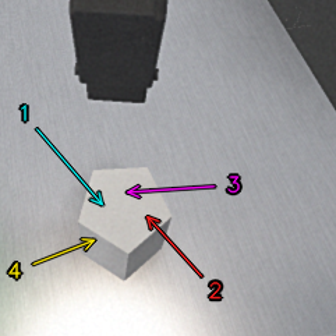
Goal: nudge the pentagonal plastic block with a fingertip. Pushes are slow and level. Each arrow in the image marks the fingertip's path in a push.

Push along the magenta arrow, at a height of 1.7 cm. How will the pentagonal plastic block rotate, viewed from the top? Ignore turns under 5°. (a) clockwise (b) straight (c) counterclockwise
c
